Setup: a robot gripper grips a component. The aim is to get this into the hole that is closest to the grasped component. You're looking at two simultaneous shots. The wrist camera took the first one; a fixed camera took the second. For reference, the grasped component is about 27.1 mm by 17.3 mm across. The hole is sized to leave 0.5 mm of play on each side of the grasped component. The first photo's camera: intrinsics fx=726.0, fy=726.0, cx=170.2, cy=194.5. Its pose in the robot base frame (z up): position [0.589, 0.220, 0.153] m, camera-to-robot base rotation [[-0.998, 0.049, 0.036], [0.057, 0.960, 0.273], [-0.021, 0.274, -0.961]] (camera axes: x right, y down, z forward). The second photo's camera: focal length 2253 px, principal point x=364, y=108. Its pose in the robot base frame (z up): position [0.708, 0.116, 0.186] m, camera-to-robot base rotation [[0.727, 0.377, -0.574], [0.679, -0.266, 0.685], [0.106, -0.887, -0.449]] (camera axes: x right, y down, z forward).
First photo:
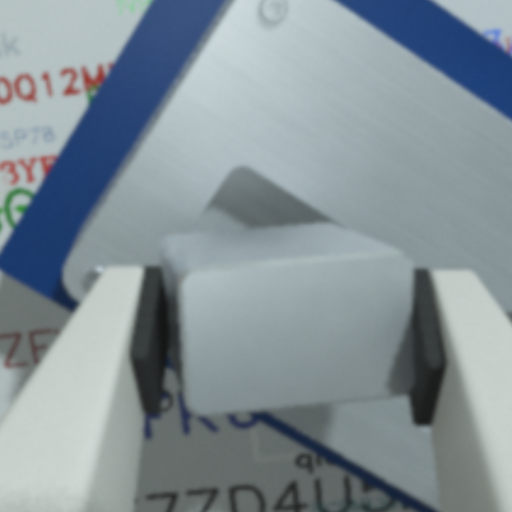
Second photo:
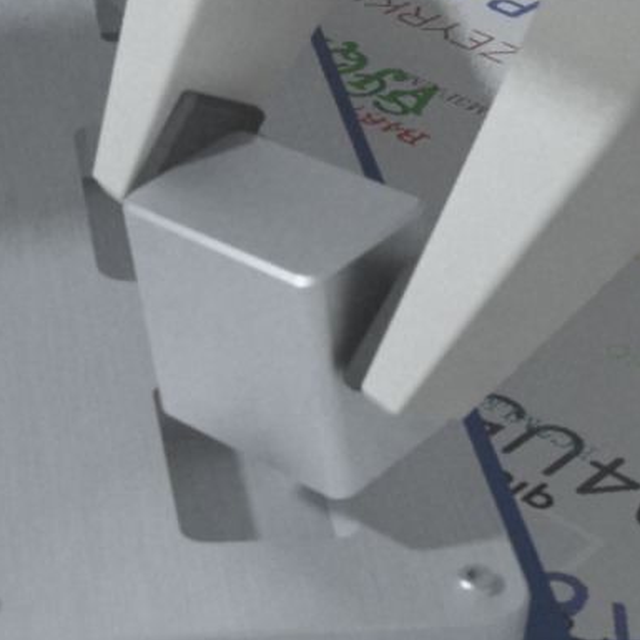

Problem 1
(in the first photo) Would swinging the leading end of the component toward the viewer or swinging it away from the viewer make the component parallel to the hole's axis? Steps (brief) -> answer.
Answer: Leading end at x=252, y=286
20 mm back along its center line: x=287, y=320
If it were straight, that would be at x=266, y=350
The difference has a component of 22.0 px toward the viewer
At about 7.48 px/mm, that's 22.0 / 7.48 = 2.9 mm
Its rear end leans asin(2.9 / 20) = 8° that way, so its leading end points away from the viewer
Answer: toward

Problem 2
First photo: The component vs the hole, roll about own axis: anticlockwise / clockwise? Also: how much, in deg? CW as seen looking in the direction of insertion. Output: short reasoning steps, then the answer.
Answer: Across its leading end, its midline runs from x=164, y=293 to x=337, y=278
Matched to the hole, that would run from x=178, y=241 to x=323, y=329
So it's rolled about 36° anticlockwise
Answer: anticlockwise, 36°

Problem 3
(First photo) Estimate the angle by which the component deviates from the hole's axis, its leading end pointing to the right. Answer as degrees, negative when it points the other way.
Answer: -10
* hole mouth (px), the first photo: x=279, y=254
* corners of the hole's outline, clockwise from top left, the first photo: x=237, y=159, x=387, y=254, x=319, y=343, x=172, y=254
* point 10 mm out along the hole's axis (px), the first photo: x=288, y=279
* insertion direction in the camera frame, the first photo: [0.02, -0.27, 0.96]
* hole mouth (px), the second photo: x=251, y=456
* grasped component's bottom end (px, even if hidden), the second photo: x=305, y=414
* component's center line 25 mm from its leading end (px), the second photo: x=272, y=209
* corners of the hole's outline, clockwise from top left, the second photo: x=150, y=382, x=313, y=378, x=362, y=537, x=182, y=544
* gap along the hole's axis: 7.3 mm
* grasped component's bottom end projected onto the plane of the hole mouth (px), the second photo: x=298, y=471
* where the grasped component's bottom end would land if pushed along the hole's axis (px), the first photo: x=248, y=267

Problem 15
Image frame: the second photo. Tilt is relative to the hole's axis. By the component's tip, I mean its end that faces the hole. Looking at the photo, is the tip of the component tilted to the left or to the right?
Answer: To the right.

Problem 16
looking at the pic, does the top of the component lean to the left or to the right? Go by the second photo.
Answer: left
